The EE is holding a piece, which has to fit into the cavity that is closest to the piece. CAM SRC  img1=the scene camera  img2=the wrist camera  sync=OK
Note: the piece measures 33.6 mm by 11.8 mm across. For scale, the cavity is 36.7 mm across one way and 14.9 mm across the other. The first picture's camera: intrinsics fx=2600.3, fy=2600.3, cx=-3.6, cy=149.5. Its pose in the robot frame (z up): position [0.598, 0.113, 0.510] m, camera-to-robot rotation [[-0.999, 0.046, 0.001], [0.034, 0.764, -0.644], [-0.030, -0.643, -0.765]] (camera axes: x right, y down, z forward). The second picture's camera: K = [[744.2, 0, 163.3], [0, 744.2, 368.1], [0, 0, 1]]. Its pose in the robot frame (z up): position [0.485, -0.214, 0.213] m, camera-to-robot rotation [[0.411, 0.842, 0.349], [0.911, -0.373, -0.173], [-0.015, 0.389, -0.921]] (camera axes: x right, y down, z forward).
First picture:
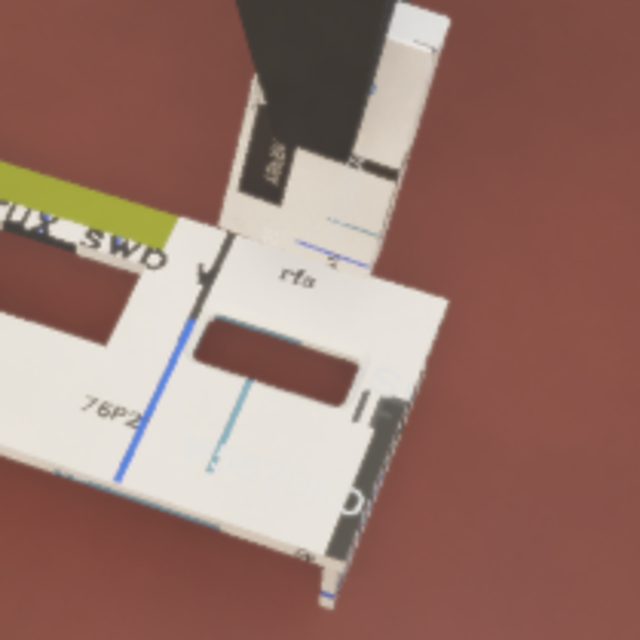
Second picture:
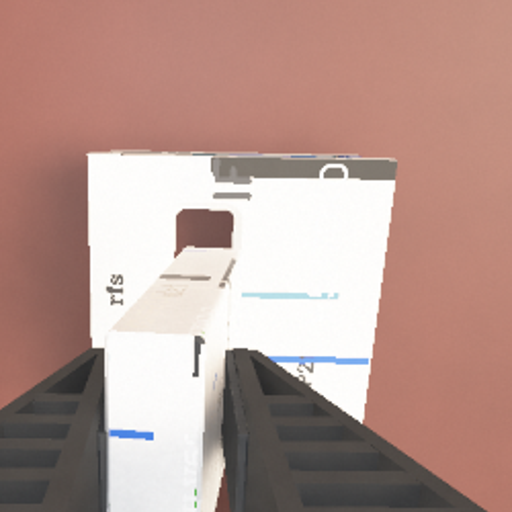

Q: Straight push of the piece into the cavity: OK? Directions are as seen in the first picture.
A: Not yet. Tilt the piece's back end 7 deg to the left and 7 deg toward the viewer, pivoting on its tip. Shift the piece 3 mm to the left. Then push it straight in.

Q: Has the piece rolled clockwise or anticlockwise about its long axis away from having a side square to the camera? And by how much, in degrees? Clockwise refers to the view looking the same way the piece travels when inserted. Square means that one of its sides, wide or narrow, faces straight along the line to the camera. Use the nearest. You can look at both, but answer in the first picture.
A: 7 deg clockwise
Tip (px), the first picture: (299, 237)
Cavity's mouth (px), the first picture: (276, 354)
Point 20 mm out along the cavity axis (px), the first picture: (281, 301)
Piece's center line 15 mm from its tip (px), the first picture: (313, 187)
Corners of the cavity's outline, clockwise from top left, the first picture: (211, 305), (364, 354), (343, 404), (189, 354)
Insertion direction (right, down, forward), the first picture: [0.03, 0.64, 0.77]
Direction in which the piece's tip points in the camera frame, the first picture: [-0.11, 0.72, 0.69]
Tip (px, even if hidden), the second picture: (210, 330)
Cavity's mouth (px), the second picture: (202, 282)
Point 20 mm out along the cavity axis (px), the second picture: (205, 306)
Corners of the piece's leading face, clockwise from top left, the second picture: (186, 249), (240, 251), (234, 407), (183, 404)
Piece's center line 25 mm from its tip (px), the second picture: (195, 368)
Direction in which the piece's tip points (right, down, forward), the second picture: [0.17, -0.30, 0.94]
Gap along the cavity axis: 44 mm
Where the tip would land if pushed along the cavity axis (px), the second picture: (203, 271)
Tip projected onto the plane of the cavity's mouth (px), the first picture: (288, 358)

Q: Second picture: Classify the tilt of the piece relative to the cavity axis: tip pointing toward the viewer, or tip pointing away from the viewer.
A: Away

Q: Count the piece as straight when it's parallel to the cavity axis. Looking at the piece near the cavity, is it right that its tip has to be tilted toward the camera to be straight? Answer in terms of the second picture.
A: Yes
